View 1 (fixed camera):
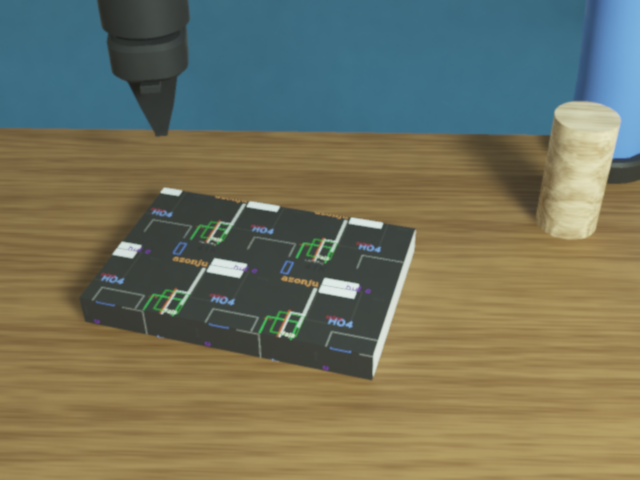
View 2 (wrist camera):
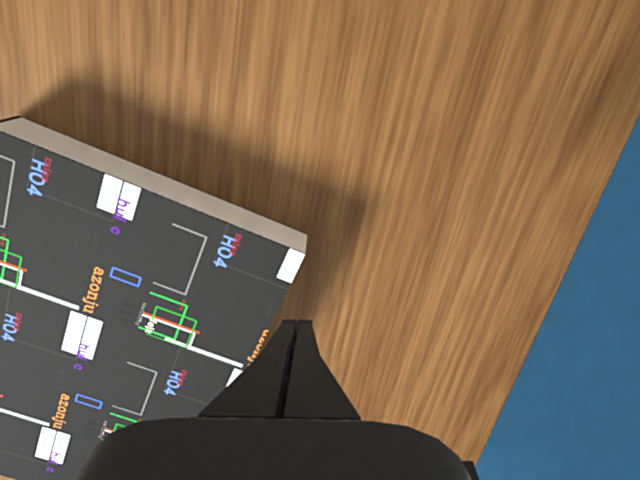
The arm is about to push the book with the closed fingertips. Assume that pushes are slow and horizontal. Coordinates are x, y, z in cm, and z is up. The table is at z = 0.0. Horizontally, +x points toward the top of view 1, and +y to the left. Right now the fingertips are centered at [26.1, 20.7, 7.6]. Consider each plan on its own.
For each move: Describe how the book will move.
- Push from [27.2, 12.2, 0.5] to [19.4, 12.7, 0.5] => It slides along with almost no turn.
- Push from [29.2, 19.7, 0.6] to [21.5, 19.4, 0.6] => It slides, and turns counterclockwise by about 15° (seen from above).
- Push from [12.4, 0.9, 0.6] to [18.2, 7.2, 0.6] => It slides, and turns counterclockwise by about 20° (seen from above).
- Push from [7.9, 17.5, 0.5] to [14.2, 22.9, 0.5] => It slides, and turns clockwise by about 15° (seen from above).
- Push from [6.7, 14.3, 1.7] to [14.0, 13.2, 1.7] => It slides along with almost no turn.
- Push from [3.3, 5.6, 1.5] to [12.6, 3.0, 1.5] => It slides, and turns counterclockwise by about 25° (seen from above).
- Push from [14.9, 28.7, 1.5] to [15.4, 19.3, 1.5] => It slides along with almost no turn.
